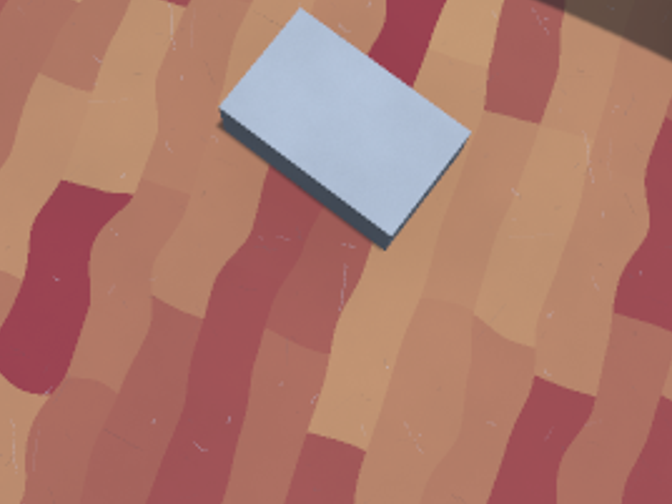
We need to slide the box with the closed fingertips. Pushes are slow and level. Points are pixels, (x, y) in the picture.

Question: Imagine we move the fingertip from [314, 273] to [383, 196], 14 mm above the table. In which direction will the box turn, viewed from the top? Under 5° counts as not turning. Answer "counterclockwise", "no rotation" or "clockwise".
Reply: counterclockwise
